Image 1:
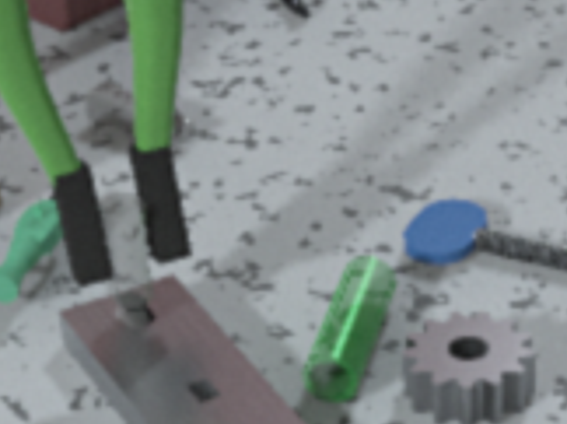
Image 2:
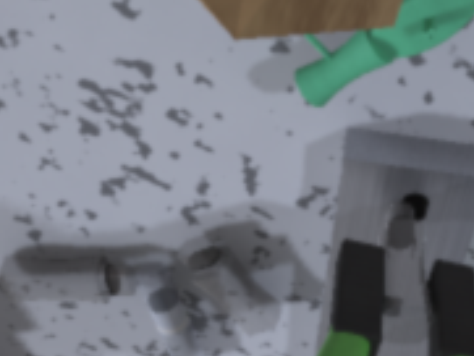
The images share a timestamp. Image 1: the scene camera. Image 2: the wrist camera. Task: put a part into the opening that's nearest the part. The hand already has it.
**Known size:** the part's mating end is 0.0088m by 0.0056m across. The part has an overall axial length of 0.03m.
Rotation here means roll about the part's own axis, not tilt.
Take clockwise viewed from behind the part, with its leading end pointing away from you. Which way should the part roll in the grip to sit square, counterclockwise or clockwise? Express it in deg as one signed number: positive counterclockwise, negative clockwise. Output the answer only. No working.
-8
